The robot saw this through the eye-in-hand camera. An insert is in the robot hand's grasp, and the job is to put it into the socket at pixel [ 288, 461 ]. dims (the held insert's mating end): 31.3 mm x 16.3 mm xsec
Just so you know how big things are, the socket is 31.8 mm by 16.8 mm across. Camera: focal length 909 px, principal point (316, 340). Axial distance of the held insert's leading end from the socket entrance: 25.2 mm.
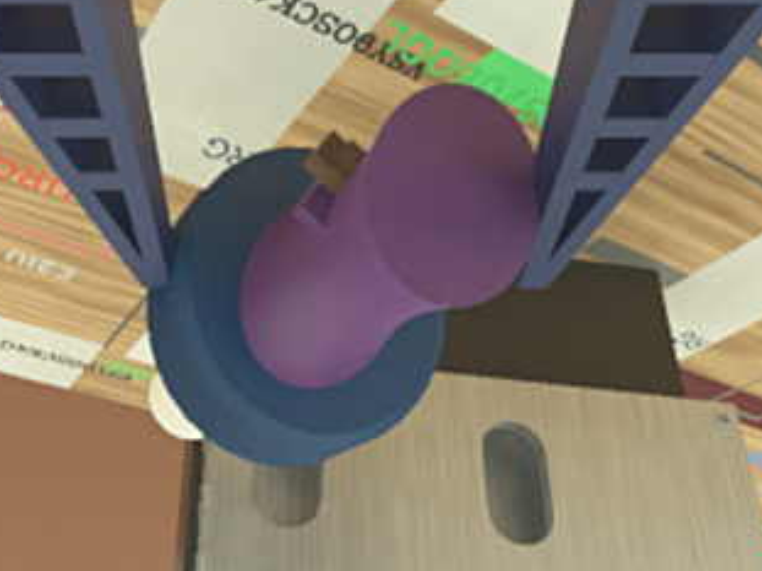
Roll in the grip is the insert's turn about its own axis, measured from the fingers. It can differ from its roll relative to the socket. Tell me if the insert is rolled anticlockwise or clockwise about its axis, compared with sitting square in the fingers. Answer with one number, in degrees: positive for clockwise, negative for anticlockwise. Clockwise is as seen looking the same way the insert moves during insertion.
31

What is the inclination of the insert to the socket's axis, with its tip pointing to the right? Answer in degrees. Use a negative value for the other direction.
-20

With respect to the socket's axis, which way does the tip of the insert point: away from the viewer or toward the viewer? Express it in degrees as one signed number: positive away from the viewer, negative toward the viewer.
1

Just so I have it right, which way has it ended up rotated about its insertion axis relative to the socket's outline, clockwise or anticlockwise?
Clockwise

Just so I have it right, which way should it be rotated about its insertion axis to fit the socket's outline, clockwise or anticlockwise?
Anticlockwise

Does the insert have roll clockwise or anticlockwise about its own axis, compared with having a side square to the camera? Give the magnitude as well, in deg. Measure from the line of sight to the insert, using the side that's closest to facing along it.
Anticlockwise, 16°
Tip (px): (203, 375)
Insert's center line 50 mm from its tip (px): (331, 281)
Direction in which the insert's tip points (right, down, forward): [-0.52, 0.34, 0.79]
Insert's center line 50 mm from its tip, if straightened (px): (234, 232)
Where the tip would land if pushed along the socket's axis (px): (192, 425)
